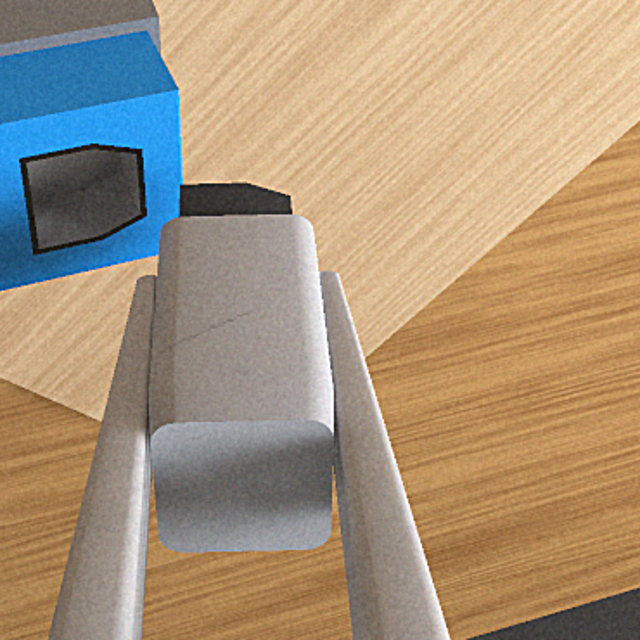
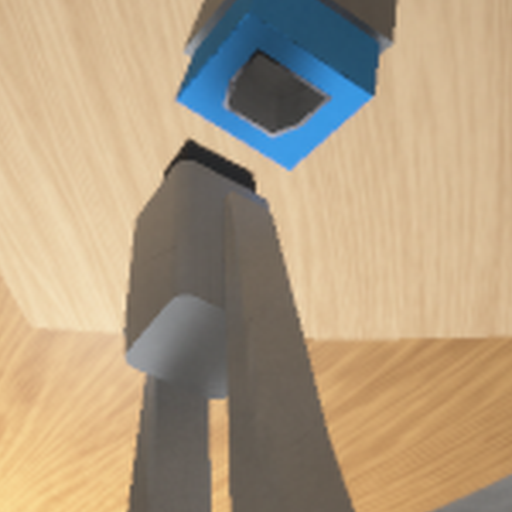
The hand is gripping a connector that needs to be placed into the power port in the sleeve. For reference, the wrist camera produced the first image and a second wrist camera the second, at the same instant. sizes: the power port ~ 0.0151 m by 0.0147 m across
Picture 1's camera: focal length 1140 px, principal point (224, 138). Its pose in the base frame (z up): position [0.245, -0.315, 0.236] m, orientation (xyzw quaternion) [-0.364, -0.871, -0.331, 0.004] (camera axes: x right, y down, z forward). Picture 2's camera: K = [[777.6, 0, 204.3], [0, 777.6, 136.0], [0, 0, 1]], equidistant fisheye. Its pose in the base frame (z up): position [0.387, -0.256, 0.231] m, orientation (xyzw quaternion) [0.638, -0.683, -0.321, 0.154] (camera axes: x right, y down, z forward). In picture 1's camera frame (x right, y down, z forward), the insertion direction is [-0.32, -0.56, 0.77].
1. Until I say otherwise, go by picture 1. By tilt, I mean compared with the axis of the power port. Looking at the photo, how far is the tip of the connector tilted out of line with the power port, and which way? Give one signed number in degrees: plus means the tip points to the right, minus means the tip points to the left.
16°
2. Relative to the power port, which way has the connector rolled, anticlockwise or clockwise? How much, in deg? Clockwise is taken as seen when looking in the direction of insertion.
0°
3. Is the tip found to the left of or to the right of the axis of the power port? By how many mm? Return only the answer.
right, 16.6 mm
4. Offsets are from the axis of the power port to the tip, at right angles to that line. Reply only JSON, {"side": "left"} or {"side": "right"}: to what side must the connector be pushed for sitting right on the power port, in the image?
{"side": "left"}
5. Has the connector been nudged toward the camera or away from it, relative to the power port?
Away from it
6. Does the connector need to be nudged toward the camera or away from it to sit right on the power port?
Toward it
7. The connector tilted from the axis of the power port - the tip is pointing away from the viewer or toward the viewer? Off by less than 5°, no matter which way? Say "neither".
away
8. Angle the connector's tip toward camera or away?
toward
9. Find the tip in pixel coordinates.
(236, 228)
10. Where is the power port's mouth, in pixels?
(86, 195)
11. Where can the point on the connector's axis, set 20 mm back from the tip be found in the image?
(239, 327)
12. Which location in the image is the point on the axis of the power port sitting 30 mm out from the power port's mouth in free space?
(144, 351)
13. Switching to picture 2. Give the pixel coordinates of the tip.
(201, 181)
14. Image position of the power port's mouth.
(271, 98)
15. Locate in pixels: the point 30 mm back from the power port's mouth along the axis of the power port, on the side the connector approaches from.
(238, 217)
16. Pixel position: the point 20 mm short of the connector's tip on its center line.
(201, 247)
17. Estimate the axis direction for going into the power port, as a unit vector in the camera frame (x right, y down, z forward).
[0.23, -0.67, 0.70]
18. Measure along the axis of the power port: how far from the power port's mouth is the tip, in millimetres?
10.9 mm
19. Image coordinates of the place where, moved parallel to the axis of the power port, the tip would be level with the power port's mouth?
(214, 143)
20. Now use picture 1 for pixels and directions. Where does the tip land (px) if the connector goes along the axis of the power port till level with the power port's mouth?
(211, 180)
